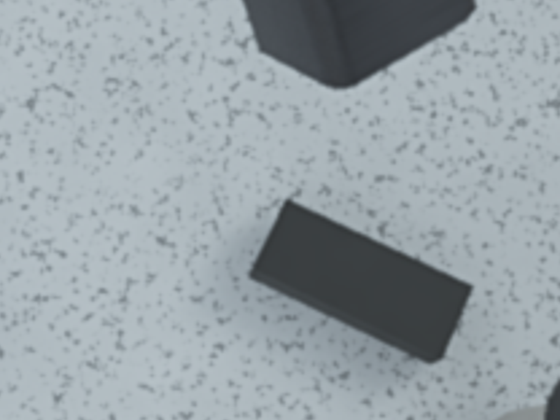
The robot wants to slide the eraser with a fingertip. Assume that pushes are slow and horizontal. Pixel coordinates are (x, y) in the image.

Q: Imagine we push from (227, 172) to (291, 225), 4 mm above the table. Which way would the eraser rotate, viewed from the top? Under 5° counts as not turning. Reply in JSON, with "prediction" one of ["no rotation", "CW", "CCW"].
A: {"prediction": "no rotation"}
